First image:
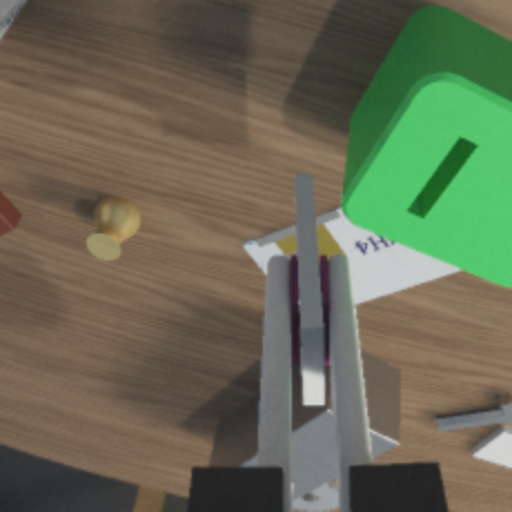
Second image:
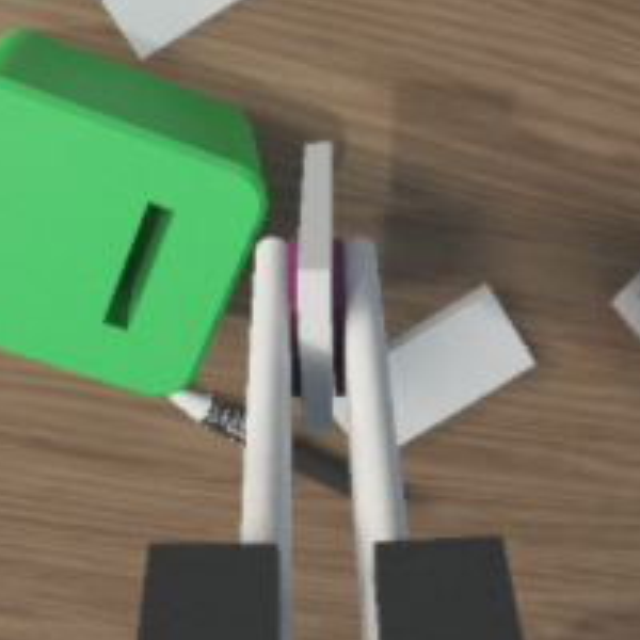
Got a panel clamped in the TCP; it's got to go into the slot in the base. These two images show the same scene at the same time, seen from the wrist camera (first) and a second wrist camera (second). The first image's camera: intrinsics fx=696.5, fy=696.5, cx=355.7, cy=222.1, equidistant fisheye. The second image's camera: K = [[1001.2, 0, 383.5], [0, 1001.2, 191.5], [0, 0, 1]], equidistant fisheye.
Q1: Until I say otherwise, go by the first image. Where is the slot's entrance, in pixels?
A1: (441, 179)
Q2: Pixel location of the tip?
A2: (304, 215)
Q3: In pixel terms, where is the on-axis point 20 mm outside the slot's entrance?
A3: (443, 222)
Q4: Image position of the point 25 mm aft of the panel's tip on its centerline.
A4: (307, 270)
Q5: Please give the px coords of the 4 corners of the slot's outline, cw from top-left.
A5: (459, 136), (478, 145), (423, 219), (405, 211)
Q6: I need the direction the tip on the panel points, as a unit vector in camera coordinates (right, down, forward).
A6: [-0.09, -0.64, 0.77]
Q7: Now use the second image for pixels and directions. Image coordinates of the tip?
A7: (319, 209)
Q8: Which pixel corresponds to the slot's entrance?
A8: (137, 268)
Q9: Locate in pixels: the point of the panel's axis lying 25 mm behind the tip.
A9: (317, 259)
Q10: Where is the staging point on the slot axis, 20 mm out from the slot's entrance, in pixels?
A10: (134, 308)
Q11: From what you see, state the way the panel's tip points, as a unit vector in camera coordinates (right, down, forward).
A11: [-0.05, -0.38, 0.92]
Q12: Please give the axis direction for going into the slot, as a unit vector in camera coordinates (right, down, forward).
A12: [-0.19, -0.36, 0.91]
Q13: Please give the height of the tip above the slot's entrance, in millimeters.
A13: 5
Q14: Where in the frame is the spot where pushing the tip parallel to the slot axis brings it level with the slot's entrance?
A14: (316, 201)
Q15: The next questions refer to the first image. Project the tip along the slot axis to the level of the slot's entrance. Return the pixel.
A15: (306, 205)
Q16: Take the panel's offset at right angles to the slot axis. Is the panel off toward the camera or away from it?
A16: away
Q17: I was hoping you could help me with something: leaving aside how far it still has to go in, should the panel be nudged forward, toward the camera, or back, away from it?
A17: forward
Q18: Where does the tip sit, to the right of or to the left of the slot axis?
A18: Left
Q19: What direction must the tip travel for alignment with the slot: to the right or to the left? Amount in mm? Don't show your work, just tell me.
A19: 42 mm right
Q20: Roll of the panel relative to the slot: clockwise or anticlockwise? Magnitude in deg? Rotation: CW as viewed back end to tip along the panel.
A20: 24° anticlockwise
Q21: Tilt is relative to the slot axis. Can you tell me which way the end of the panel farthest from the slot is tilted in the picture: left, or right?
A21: Right
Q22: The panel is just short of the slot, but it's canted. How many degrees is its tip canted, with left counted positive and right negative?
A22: +8°
